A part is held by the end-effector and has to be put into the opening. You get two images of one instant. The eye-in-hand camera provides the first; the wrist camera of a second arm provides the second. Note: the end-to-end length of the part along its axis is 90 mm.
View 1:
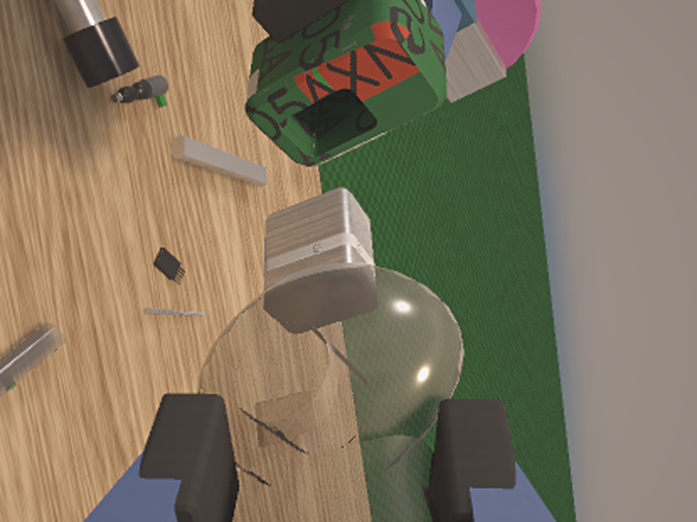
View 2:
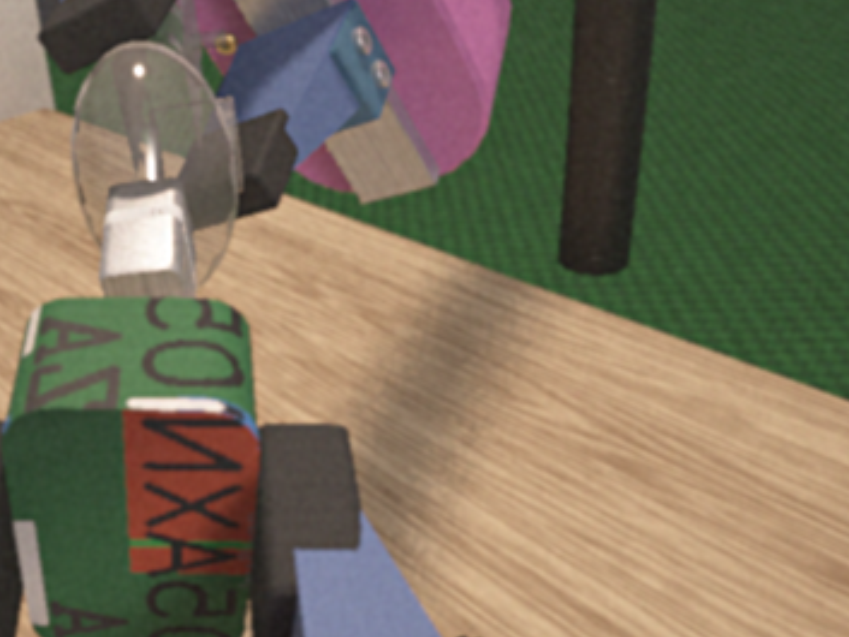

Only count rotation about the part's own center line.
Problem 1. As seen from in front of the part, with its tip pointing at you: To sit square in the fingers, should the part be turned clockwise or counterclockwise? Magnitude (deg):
24° counterclockwise

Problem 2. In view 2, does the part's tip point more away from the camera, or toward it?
toward
